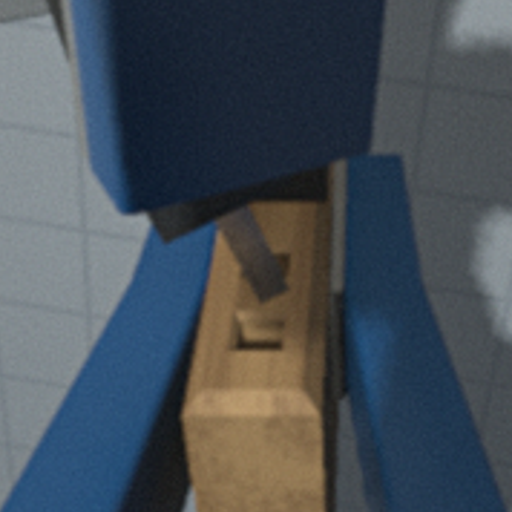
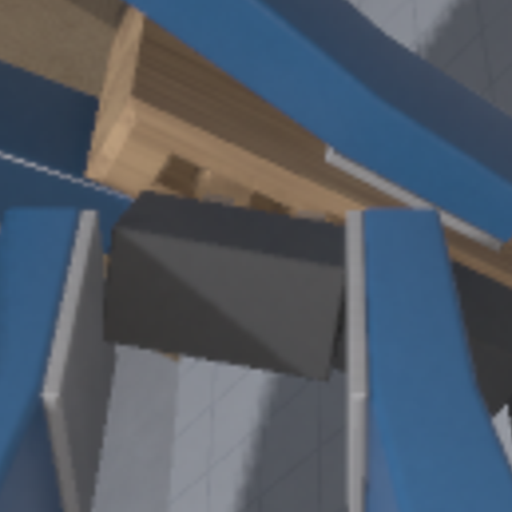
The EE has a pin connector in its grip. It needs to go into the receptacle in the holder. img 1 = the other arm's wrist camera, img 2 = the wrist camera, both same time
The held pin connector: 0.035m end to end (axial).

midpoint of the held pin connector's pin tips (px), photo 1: [252, 249]
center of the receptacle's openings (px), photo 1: [264, 294]
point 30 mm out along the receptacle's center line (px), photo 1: [246, 46]
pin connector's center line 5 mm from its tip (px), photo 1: [238, 221]
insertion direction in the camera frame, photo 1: [0.00, 0.82, 0.57]
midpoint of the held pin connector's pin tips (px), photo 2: [264, 216]
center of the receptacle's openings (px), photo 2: [224, 199]
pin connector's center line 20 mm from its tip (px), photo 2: [241, 263]
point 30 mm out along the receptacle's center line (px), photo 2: [215, 348]
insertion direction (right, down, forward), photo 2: [-0.03, -0.61, 0.79]
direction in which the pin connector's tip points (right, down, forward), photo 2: [0.08, -0.31, 0.95]
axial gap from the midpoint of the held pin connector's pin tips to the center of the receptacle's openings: 0.24 cm
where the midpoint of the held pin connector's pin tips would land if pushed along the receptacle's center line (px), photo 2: [264, 205]
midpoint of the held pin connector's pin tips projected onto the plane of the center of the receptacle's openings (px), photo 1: [253, 266]
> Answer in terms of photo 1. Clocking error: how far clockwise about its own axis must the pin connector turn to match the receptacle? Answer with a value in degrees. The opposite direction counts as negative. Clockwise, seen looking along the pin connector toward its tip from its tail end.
22
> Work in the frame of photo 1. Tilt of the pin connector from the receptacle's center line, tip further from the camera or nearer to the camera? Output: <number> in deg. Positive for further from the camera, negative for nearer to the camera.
14
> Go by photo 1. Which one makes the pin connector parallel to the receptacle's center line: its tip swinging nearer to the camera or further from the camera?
nearer
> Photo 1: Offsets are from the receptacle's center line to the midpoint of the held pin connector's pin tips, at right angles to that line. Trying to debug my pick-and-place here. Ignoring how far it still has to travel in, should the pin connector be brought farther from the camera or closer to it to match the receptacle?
Closer
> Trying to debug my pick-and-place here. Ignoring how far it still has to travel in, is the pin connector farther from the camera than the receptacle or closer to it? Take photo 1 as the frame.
Farther
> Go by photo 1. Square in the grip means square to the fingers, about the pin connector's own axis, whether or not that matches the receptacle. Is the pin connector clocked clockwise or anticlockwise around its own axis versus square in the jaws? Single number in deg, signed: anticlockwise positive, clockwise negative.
-9
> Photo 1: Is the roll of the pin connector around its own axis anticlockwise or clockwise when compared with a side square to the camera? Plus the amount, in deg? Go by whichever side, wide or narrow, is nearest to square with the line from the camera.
2° clockwise
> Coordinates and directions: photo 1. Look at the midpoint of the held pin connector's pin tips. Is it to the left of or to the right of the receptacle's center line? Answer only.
left
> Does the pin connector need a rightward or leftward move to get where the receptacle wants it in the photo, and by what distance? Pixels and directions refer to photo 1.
Rightward, 1.0 mm
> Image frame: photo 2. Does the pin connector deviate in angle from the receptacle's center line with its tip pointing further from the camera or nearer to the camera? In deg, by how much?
19° further
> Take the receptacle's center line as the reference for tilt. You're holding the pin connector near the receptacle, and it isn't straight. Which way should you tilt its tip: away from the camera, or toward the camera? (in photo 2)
toward
